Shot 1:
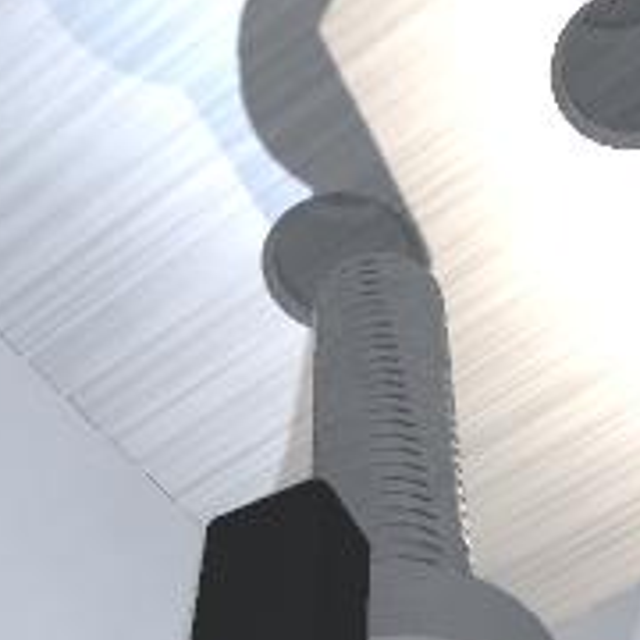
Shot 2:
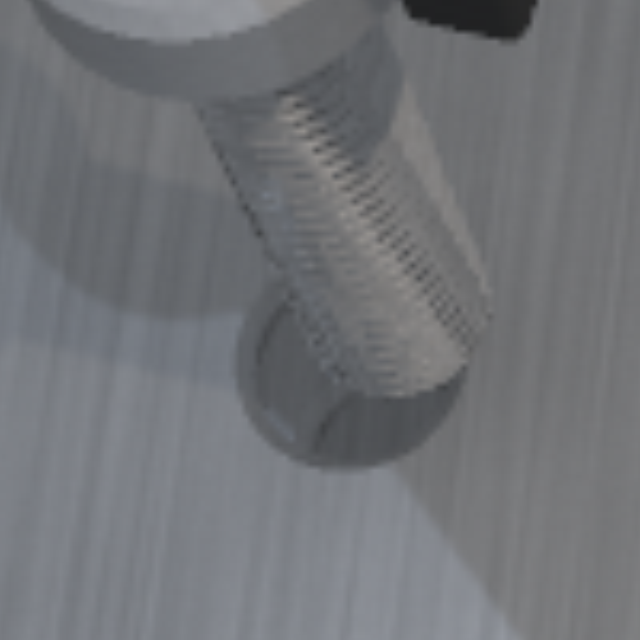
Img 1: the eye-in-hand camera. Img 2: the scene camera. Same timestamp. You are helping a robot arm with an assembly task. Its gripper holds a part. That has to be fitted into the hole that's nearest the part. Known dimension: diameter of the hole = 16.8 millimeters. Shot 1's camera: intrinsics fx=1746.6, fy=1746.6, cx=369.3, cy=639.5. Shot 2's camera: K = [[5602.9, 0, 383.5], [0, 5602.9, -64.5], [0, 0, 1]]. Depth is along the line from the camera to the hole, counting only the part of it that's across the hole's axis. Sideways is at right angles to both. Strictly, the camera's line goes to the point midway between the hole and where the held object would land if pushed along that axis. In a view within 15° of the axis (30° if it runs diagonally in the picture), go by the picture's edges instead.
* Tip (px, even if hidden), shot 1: (380, 308)
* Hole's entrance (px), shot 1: (342, 266)
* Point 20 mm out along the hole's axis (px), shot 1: (335, 358)
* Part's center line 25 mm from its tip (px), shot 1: (384, 416)
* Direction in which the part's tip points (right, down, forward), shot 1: [-0.01, -0.62, 0.78]
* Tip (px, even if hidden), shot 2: (398, 314)
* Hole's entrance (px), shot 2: (350, 358)
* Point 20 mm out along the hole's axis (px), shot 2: (311, 280)
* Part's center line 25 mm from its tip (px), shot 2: (343, 188)
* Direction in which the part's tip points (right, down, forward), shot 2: [0.18, 0.46, 0.87]
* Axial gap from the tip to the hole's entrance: 6 mm
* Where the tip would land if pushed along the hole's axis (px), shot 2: (408, 336)
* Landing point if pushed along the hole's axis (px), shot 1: (381, 283)

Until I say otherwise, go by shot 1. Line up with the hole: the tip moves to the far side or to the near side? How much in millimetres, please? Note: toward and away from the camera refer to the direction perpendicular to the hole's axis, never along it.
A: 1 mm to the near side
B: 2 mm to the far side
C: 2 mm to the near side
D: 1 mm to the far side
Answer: C

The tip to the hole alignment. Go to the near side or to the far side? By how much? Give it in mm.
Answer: 2 mm to the near side

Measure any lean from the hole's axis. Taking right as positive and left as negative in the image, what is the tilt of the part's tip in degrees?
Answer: -2.0°

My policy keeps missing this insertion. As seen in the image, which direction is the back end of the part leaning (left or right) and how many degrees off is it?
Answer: Right, 2.0 degrees

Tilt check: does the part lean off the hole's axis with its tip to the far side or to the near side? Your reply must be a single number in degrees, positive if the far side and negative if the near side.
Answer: 4.4

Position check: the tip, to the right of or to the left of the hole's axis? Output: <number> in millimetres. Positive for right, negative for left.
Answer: 5

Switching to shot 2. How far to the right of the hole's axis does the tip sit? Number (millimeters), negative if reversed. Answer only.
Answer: 5
